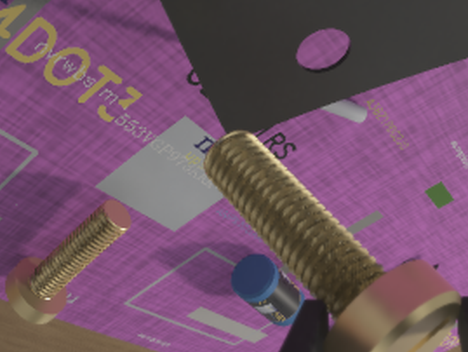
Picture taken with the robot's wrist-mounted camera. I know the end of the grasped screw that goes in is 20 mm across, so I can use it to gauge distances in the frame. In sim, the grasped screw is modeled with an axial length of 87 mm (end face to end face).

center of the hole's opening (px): (324, 51)
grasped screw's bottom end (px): (228, 154)
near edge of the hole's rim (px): (318, 30)
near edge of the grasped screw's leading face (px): (220, 137)
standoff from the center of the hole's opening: 40 mm
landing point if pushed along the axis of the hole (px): (208, 75)
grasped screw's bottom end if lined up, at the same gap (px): (358, 124)
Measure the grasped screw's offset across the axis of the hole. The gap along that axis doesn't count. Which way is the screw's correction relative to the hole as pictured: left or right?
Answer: Right
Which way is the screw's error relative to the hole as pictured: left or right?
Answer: Left
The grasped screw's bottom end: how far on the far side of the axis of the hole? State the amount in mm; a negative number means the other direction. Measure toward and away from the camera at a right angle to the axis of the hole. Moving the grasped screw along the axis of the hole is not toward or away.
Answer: -9
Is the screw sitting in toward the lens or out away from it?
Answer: in
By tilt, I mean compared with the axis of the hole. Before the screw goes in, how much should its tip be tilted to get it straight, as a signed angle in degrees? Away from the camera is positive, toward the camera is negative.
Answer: +2°
